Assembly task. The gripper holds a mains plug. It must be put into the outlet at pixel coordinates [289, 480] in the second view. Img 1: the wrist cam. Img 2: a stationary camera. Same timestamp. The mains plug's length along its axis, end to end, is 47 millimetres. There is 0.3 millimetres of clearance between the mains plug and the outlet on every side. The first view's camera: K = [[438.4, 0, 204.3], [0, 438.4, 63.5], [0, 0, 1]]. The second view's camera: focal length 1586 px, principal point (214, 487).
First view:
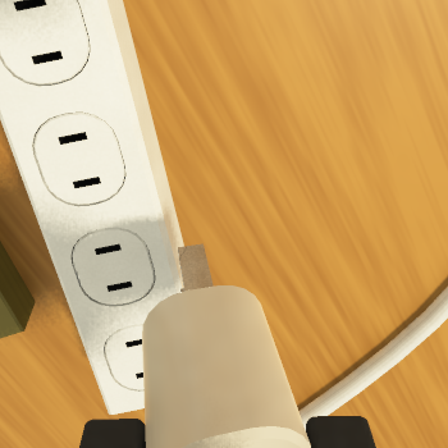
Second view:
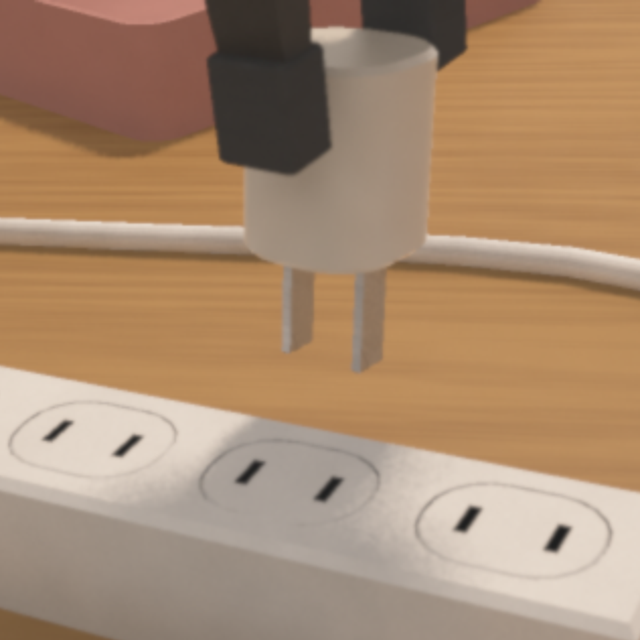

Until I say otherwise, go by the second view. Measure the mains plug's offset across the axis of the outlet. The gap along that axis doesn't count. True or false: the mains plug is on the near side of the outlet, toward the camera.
False
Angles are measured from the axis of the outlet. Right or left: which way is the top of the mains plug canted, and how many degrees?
Right, 4 degrees
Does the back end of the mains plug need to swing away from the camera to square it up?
No
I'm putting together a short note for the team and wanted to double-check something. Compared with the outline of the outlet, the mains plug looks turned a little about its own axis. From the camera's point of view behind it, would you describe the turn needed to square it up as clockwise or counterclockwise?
Counterclockwise
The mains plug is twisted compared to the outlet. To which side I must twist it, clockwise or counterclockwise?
Counterclockwise
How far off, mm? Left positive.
-7 mm
